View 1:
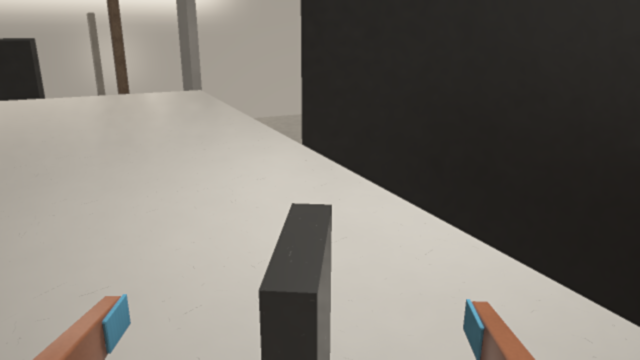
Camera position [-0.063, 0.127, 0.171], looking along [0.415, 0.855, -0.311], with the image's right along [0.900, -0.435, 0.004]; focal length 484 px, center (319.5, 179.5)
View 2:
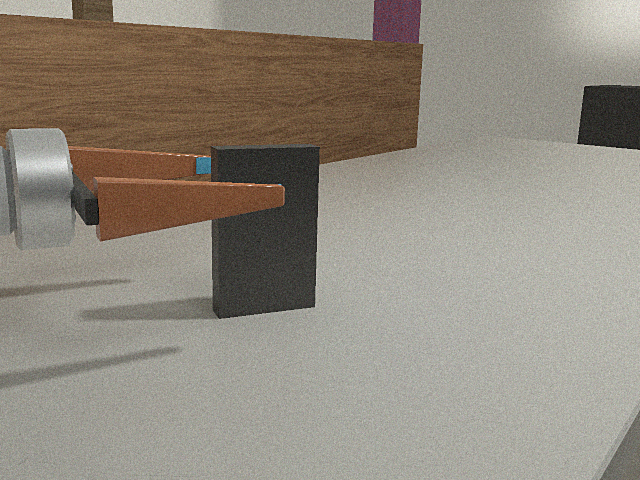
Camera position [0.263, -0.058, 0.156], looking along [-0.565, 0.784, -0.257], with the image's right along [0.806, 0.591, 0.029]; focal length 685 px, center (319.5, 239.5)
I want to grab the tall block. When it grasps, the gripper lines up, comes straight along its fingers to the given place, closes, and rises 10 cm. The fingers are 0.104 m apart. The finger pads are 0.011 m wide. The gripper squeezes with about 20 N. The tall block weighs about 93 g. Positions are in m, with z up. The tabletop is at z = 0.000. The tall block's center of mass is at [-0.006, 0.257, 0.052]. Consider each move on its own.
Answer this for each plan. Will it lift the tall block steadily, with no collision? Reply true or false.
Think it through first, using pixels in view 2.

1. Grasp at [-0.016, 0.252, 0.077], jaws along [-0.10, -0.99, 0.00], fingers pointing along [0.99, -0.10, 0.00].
Open fingertips: [178, 200] and [305, 180]
Their height above the table: 0.077 m
Way in: clear.
The fingers overlap it by 0.011 m from their tips.
They meet a corner or a slope.
That's too steep for friction to hold.
Answer: false

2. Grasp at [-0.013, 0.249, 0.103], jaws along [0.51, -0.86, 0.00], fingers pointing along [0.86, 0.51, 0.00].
Open fingertips: [229, 160] and [263, 138]
Their height above the table: 0.103 m
Way in: clear.
The fingers overlap it by 0.022 m from their tips.
Width at the pads: 0.024 m
Once gripped, the pads press on it head-on.
Weight: about 93 g
Center of mass: [265, 230]
The pads can hold that.
Answer: true
